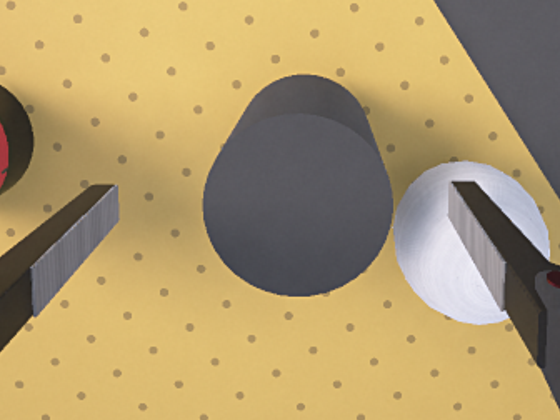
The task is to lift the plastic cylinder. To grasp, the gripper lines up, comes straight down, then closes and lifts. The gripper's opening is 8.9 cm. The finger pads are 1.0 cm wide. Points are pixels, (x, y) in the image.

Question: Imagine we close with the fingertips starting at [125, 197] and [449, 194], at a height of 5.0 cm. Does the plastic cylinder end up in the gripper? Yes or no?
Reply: Yes
